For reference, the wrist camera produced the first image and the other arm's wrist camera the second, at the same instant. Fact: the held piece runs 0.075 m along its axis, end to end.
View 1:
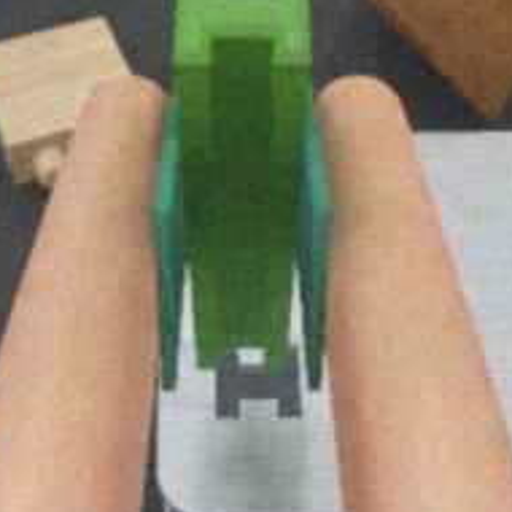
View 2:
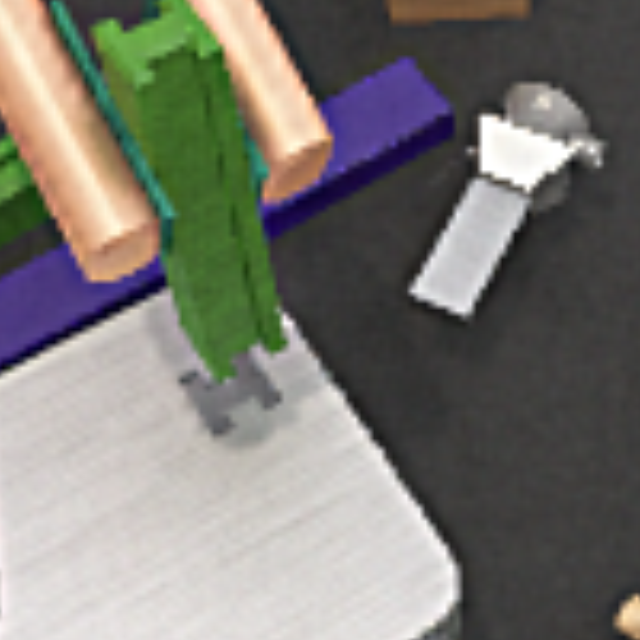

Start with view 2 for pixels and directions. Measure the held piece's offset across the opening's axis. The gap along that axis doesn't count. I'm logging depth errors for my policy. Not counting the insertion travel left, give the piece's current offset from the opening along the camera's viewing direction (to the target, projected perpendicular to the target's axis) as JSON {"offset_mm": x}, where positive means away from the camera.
{"offset_mm": 0.9}
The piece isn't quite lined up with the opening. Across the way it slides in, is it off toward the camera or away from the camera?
away
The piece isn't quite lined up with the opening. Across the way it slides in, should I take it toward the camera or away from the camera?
toward
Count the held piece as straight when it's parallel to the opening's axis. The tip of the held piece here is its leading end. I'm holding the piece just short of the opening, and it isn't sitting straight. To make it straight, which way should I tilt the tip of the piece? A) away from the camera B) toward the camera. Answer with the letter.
A
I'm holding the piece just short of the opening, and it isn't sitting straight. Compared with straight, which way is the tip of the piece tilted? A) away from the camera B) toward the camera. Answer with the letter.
B
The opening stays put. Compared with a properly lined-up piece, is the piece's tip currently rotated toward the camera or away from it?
The tip is rotated 6° toward the camera.
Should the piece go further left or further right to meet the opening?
left
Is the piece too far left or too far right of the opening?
right
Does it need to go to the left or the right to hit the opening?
left
